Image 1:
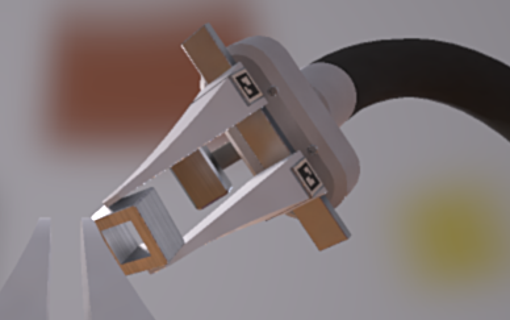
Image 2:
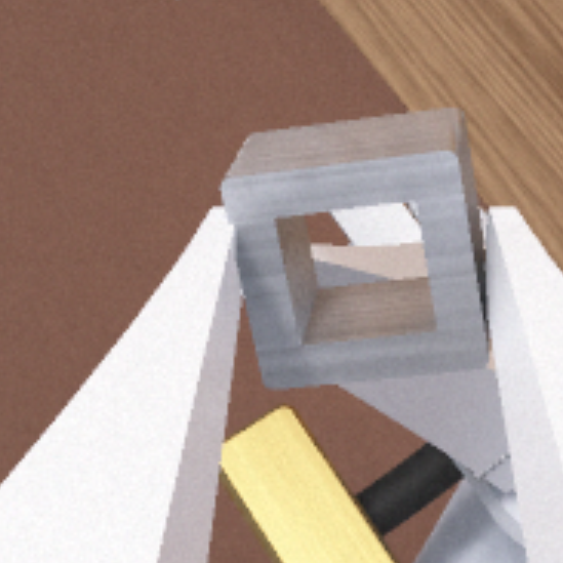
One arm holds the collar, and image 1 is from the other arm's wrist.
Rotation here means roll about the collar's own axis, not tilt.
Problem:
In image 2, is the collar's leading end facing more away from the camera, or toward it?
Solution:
away

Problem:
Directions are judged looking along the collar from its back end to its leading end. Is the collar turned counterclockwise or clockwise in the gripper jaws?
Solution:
counterclockwise

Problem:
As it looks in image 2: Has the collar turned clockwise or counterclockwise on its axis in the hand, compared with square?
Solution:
counterclockwise
